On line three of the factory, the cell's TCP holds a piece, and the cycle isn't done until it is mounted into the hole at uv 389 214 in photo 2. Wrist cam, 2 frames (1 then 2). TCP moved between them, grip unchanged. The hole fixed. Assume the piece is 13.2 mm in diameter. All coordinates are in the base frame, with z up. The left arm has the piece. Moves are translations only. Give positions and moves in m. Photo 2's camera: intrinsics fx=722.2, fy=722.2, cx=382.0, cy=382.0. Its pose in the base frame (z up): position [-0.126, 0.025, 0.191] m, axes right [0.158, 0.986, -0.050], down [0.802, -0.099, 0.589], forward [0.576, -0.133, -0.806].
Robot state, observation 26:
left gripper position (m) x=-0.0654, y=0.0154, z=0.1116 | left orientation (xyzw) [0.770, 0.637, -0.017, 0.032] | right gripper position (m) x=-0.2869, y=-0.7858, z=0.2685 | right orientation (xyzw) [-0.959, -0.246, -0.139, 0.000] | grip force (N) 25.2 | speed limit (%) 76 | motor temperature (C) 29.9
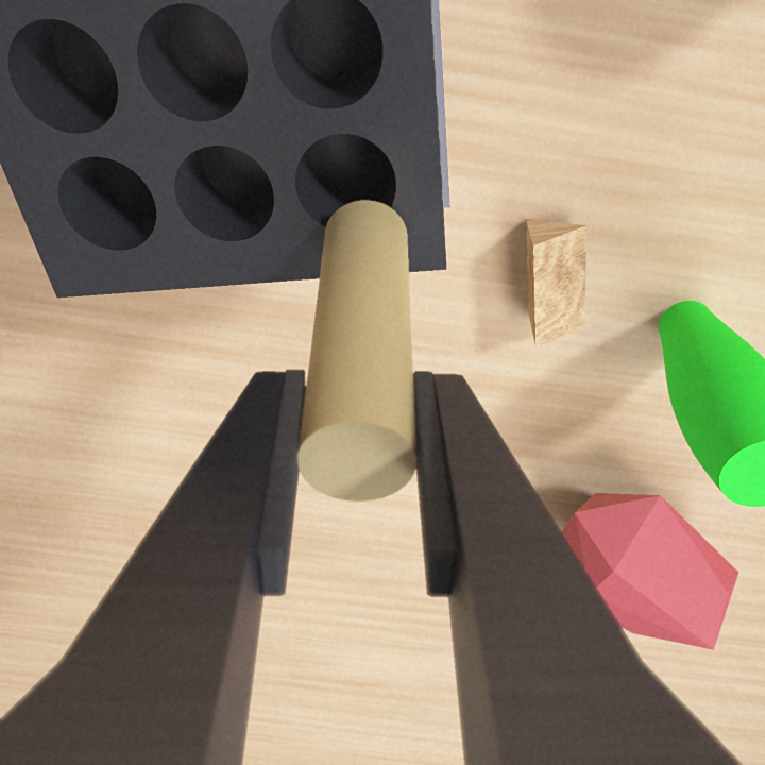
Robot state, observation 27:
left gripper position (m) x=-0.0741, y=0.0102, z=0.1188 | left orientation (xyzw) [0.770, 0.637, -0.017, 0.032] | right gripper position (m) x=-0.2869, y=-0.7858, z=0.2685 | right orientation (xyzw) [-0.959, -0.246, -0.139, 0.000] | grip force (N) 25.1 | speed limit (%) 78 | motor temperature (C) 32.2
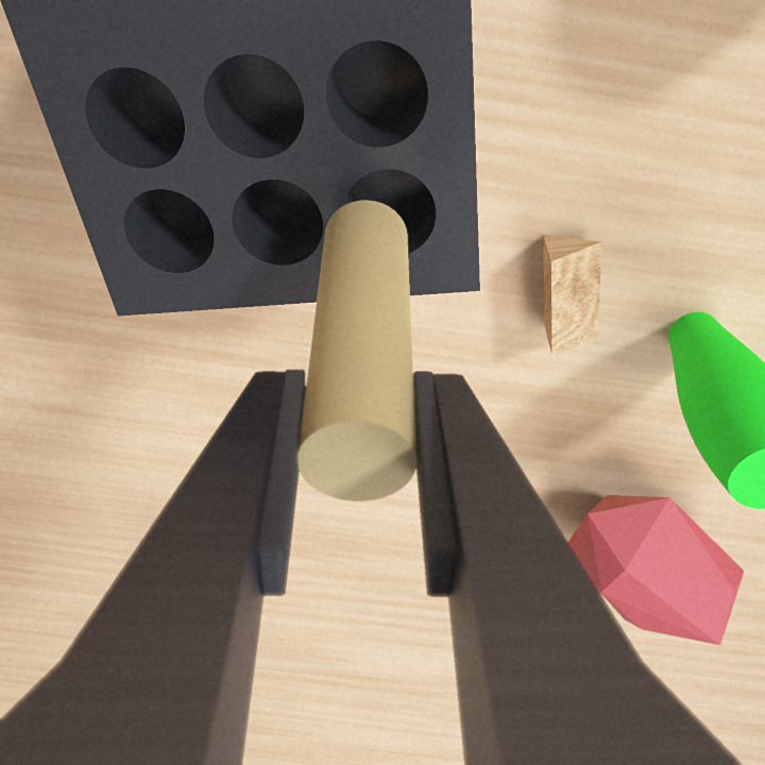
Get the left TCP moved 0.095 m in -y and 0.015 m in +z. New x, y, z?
x=-0.0741, y=-0.0848, z=0.1338

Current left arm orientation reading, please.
[0.770, 0.637, -0.017, 0.032]
